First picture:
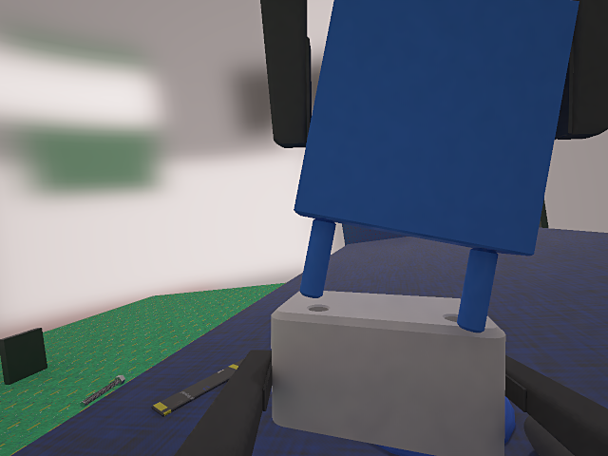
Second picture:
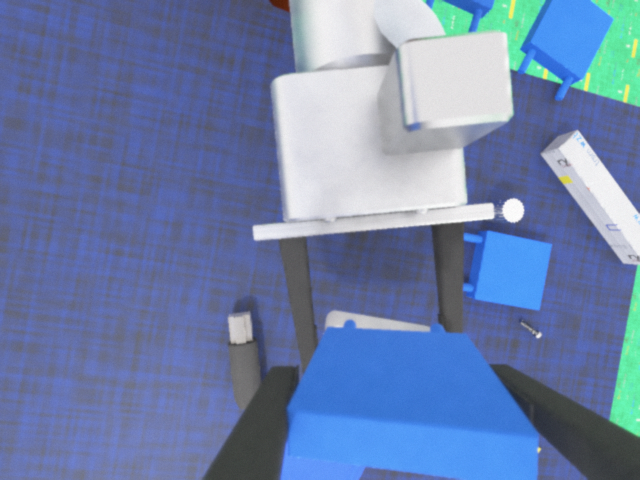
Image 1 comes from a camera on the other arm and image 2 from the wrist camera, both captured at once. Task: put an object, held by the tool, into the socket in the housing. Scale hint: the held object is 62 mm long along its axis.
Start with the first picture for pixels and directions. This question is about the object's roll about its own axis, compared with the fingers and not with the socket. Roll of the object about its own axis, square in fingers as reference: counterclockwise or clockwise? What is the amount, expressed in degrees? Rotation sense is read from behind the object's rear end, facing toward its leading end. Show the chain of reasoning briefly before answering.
Across its leading end, its midline runs from (299, 293) to (482, 332)
Square in the fingers, that would run from (299, 293) to (482, 332)
So it's rolled about 0°
=> 0°
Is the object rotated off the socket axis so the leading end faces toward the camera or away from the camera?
toward
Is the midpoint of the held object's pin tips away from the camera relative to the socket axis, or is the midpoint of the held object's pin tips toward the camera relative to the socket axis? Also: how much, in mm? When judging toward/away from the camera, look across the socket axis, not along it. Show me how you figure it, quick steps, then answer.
The first picture: leading end at (388, 312), socket at (383, 312)
The second picture: leading end at (392, 327), socket at (388, 353)
Let g be the gap along the axis, d the offset away from the first picture's camera, and s the offset to the right in the first picture
s ≈ 0.9 mm
In the first picture it looks 0.1 mm out along the axis: 0.96 g + 0.29 d = 0.1
In the second picture it looks 6.2 mm across the axis (right is positive): -0.63 d - 0.78 s = 6.2
Solving: g = 3.4 mm, d = -11.0 mm
=> toward, 11.0 mm
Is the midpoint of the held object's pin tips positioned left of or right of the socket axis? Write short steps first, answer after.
Leading end at (388, 312), socket at (383, 312)
Gap along the axis ≈ 3.5 mm
Pushed straight in, it lands at (388, 329)
Its miss has a component of 4.5 px right
Scale that way ≈ 4.81 px/mm
Offset = 4.5 / 4.81 = 0.9 mm
=> right
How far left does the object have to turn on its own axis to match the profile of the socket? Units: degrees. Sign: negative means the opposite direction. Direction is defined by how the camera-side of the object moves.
10
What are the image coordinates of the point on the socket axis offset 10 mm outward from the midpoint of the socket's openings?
(383, 270)
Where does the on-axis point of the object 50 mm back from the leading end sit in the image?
(434, 65)
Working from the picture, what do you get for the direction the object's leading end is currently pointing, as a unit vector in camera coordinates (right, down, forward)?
[-0.19, 0.98, -0.02]
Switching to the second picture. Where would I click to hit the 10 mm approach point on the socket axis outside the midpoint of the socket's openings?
(394, 363)
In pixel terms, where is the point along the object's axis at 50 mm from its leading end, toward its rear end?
(399, 406)
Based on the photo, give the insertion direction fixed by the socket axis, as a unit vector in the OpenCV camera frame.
[0.00, -0.01, 1.00]
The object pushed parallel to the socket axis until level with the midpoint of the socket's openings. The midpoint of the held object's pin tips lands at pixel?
(390, 324)
